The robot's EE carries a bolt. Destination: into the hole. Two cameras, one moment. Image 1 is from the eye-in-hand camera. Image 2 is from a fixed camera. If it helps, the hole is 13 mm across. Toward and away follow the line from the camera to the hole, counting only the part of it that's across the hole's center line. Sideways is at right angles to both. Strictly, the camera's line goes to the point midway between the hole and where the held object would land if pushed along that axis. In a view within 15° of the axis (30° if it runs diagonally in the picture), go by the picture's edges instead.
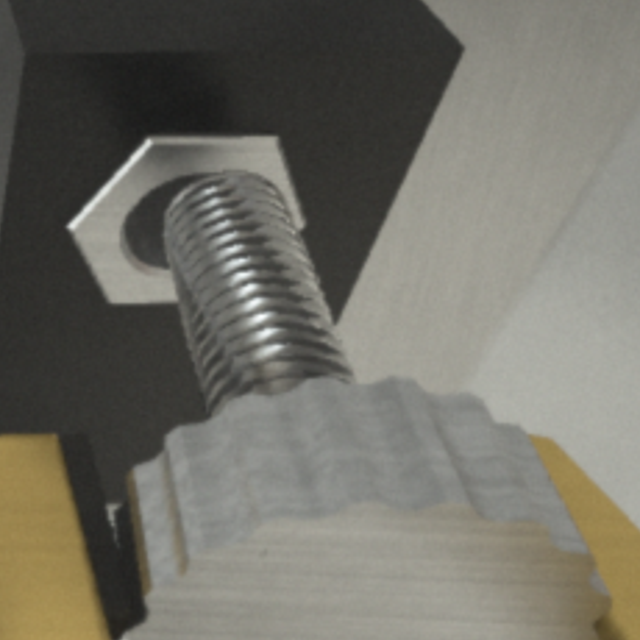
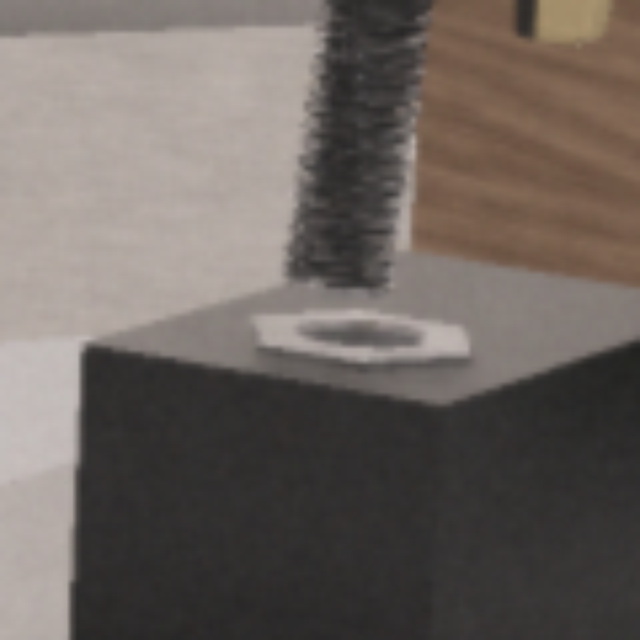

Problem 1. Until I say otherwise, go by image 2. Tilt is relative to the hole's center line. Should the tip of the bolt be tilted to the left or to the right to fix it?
The tip should be tilted to the right.
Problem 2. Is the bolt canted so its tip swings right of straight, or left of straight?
Left
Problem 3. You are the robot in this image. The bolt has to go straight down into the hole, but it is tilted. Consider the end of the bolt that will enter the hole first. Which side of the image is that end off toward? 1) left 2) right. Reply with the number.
1
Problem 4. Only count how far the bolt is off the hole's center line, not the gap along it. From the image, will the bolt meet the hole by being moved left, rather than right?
No
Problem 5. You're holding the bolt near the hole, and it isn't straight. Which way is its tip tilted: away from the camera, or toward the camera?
away
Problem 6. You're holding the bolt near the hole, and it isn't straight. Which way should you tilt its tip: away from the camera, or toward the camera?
toward
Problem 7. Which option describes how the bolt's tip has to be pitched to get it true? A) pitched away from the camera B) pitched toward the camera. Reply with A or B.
B
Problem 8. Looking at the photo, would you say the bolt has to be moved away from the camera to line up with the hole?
Yes
